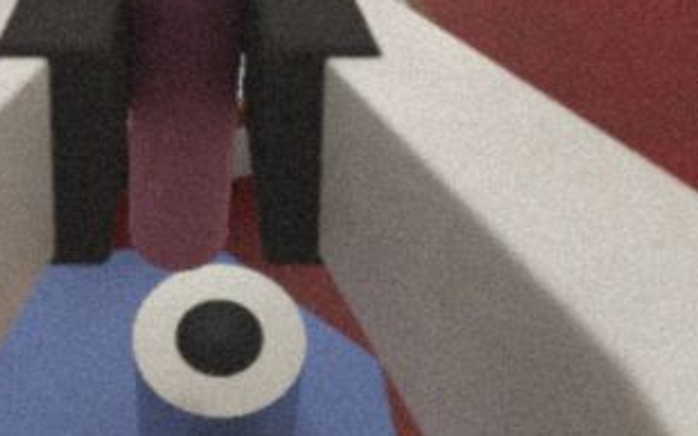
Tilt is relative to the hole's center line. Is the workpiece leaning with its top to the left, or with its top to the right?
Top to the right

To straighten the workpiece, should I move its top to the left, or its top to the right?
Top to the left

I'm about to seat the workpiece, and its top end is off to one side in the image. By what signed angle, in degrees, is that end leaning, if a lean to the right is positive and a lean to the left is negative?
2°

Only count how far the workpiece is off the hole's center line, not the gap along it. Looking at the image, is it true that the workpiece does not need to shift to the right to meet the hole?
No

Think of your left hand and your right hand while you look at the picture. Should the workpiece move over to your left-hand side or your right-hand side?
It should move over to the right-hand side.

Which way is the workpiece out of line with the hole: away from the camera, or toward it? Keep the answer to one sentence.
It is out of line toward the camera.

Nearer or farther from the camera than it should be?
nearer

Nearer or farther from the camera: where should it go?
farther
